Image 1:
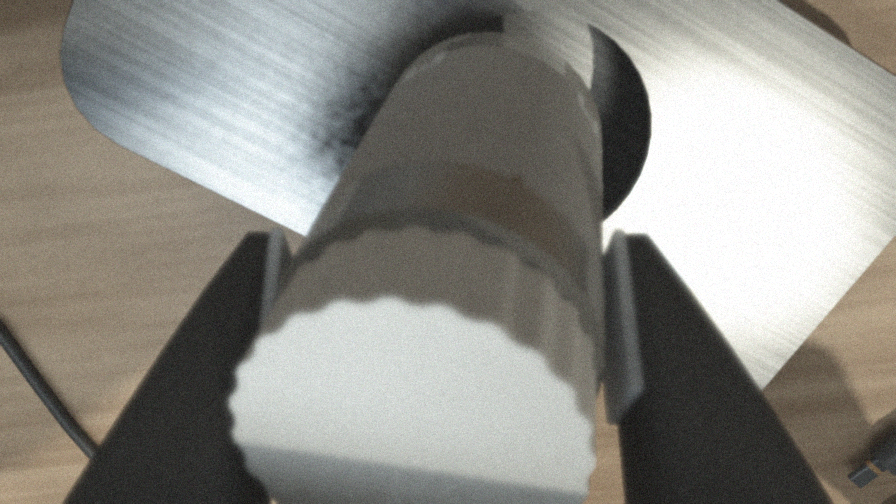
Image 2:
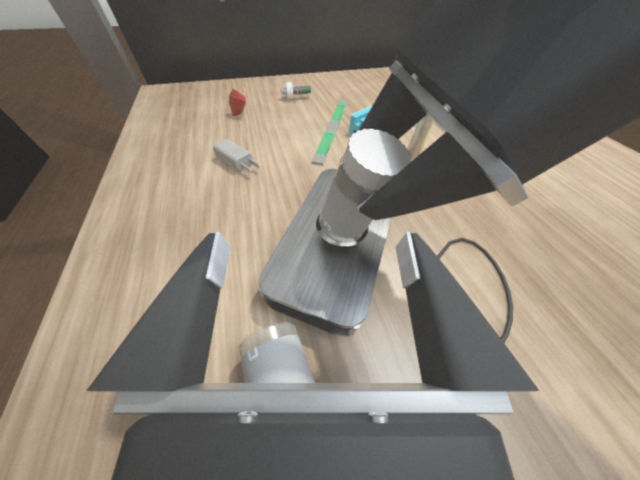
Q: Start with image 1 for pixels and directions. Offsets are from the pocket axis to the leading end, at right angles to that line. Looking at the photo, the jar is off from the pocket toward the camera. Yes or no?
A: Yes
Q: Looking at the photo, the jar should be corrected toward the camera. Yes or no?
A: No
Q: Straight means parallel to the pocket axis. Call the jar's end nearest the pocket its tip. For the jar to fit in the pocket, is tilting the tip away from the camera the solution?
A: Yes
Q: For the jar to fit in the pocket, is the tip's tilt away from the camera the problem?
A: No
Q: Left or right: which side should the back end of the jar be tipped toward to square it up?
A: Right
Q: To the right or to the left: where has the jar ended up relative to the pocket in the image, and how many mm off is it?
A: To the left, 6.3 mm
